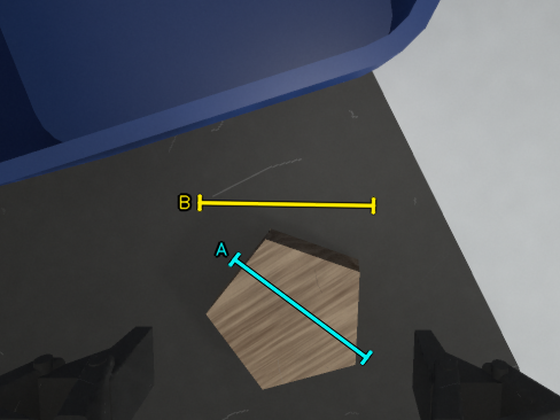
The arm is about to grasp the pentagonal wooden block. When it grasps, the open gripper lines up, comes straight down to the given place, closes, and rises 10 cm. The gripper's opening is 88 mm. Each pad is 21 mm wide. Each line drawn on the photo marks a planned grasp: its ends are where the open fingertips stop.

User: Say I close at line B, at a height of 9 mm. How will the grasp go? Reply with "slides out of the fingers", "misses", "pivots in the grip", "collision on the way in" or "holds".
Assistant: misses
